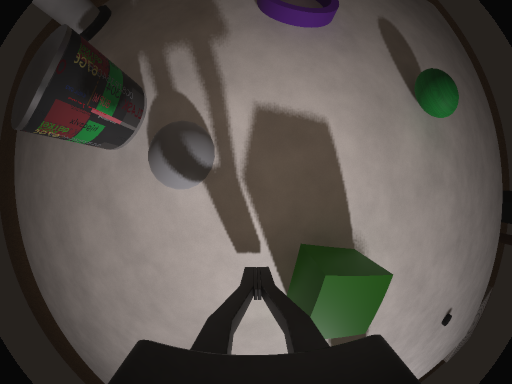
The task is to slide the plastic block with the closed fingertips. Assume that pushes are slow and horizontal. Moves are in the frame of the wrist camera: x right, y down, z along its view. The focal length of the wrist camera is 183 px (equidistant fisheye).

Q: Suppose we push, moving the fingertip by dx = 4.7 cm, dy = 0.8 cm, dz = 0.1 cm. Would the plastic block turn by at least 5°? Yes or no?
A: No

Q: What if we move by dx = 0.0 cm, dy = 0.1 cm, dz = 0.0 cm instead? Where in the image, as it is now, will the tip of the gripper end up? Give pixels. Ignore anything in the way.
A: (256, 273)

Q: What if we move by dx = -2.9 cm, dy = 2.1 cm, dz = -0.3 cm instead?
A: (221, 293)
